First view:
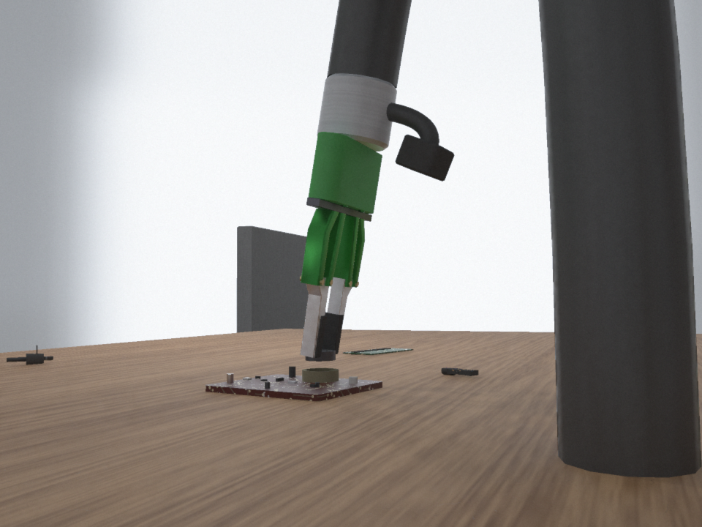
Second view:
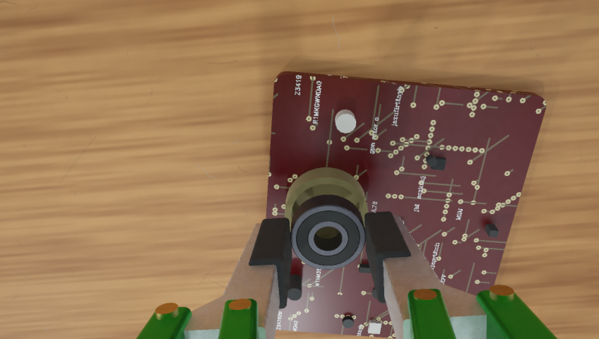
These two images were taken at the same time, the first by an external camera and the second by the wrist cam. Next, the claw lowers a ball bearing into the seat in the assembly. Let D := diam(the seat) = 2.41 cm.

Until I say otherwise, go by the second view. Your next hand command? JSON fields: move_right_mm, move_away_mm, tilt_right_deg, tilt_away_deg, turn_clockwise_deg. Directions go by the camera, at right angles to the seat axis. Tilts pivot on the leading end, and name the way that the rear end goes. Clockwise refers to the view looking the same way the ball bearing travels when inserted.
{"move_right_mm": 0.0, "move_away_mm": 0.0, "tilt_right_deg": 0, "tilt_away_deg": 0, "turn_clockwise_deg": 0}
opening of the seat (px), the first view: (320, 369)
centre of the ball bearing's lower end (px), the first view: (320, 360)
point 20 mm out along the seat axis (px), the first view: (320, 343)
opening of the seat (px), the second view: (326, 215)
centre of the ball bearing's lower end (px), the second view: (327, 226)
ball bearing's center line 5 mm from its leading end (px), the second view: (327, 234)
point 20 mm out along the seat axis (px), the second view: (328, 247)
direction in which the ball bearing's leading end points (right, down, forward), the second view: [0.00, -0.40, 0.92]
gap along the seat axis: 8 mm
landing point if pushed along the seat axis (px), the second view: (326, 215)
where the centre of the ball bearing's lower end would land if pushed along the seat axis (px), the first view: (320, 369)
